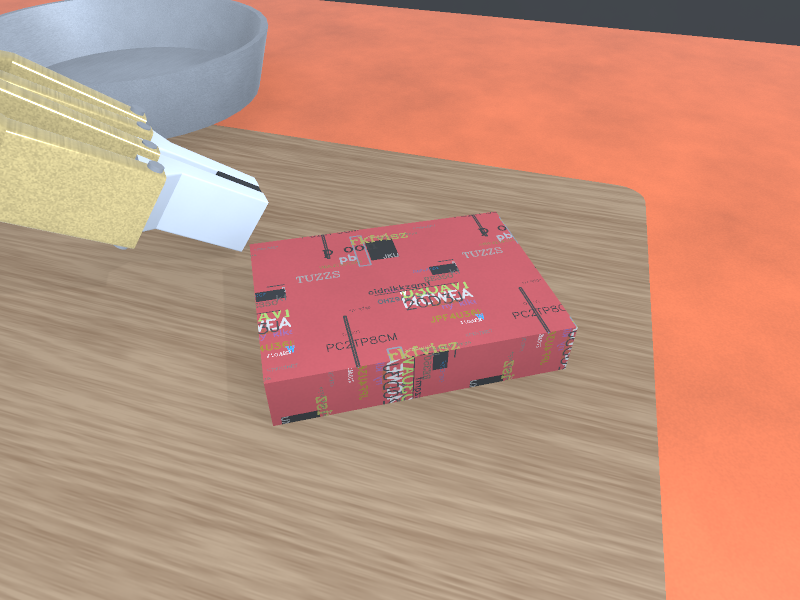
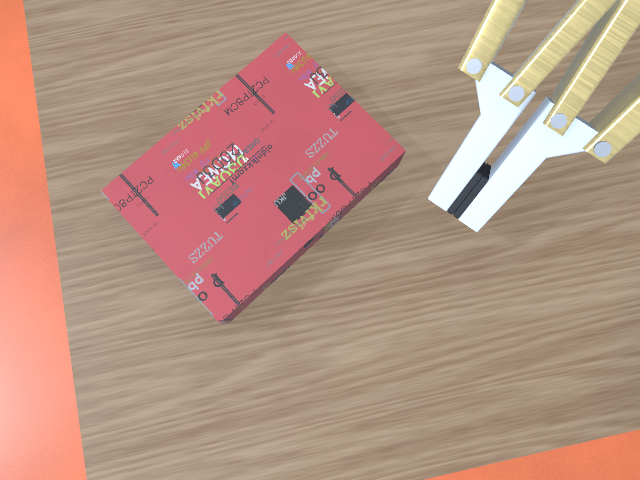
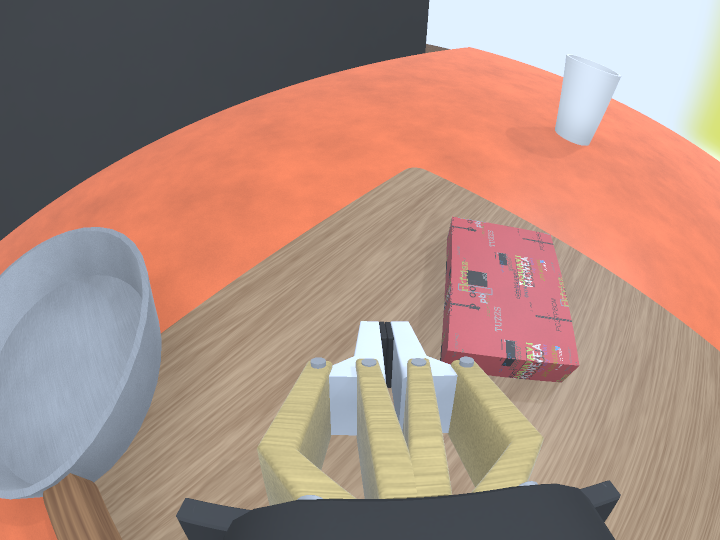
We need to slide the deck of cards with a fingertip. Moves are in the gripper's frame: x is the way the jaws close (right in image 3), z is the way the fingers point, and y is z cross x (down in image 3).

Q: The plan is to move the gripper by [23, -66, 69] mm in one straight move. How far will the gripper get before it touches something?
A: All the way

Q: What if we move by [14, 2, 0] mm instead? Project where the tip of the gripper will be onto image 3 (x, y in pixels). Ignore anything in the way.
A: [416, 349]

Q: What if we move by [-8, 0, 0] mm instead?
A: [365, 345]
